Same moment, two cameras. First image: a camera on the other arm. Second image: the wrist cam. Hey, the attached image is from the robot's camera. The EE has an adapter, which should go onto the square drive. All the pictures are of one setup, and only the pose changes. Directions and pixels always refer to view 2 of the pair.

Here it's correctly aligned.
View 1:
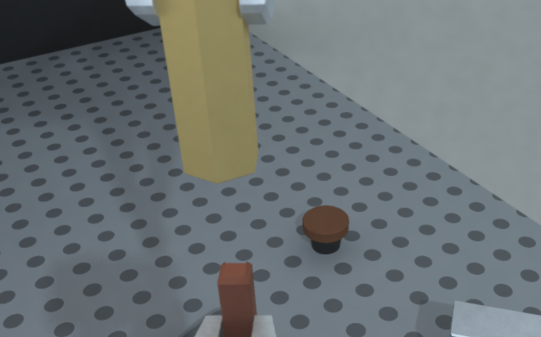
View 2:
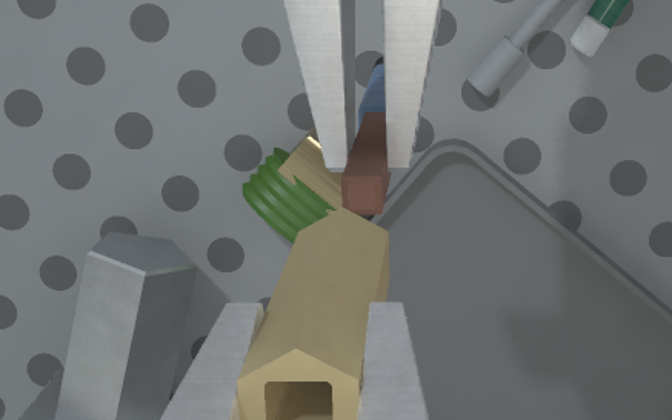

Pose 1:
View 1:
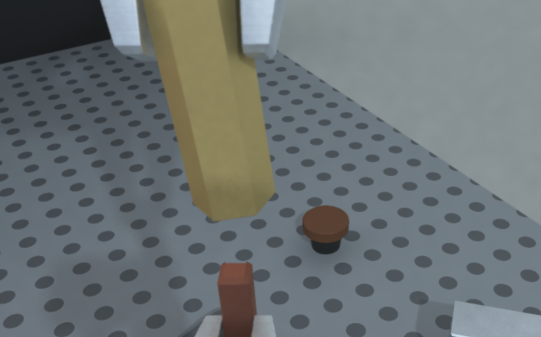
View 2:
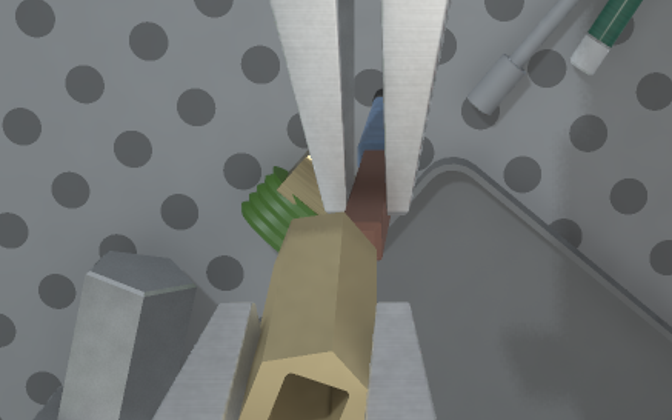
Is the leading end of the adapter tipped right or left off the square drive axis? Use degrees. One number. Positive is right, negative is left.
-4.3

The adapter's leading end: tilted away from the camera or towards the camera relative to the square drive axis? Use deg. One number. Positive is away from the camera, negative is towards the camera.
1.6

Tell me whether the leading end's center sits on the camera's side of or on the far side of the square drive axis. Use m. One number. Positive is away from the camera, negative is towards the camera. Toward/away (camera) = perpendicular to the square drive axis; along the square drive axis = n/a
-0.0052
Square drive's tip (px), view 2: [360, 243]

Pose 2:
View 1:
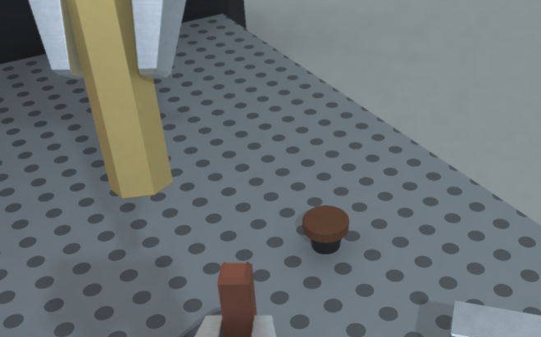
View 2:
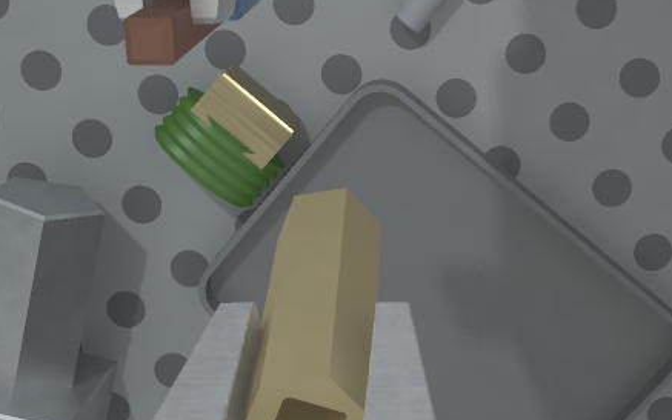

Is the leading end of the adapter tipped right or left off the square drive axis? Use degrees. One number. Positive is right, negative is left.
-3.3

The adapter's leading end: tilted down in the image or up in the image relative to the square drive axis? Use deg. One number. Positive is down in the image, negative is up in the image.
-8.1

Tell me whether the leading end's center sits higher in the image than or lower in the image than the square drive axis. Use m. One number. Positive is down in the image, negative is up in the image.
0.0248
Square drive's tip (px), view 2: [147, 43]

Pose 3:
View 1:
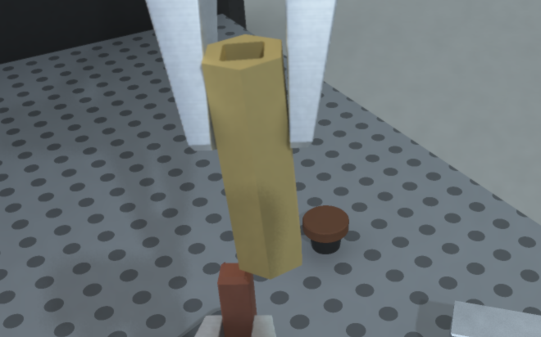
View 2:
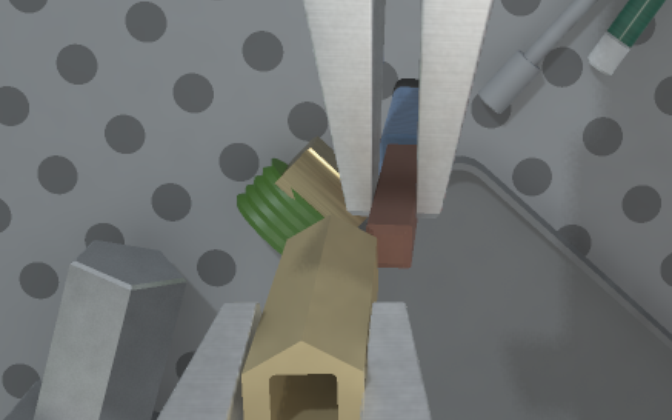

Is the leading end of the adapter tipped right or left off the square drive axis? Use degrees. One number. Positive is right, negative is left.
-2.1

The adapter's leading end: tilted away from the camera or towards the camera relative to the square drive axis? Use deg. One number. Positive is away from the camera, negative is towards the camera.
3.0

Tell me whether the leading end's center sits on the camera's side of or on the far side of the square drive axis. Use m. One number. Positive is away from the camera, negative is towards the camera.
0.0029
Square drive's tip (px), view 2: [388, 249]

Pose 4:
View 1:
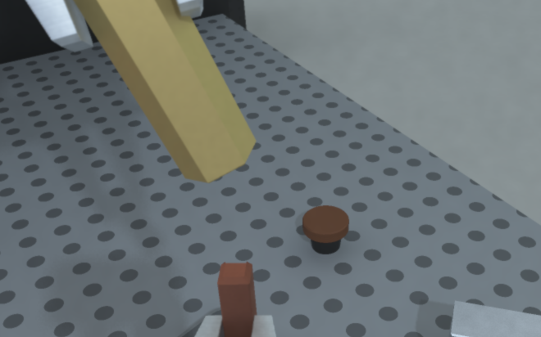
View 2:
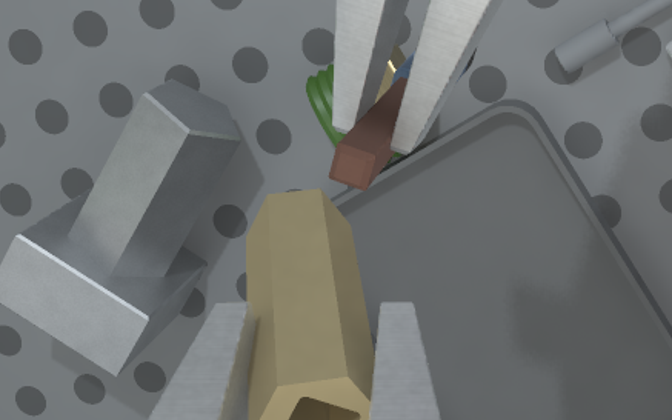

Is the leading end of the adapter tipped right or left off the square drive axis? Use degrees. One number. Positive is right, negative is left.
-20.8

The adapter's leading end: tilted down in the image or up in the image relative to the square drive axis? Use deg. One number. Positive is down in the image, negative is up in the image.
-6.2

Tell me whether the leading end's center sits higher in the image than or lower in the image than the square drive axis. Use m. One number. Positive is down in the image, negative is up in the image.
0.0000
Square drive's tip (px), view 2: [349, 169]

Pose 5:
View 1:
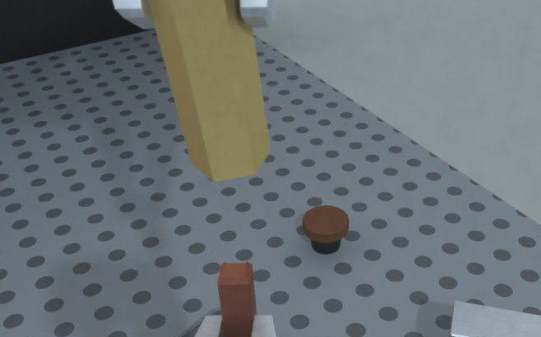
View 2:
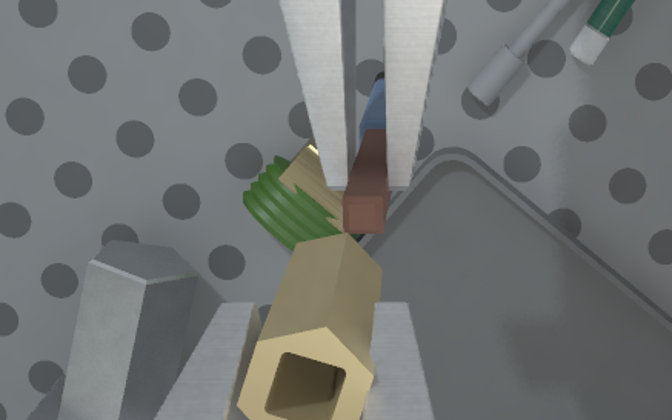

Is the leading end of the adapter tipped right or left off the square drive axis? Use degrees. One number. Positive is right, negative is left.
-1.0

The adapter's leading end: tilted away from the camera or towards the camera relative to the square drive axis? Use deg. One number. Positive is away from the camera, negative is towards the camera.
8.3
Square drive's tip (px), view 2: [362, 217]
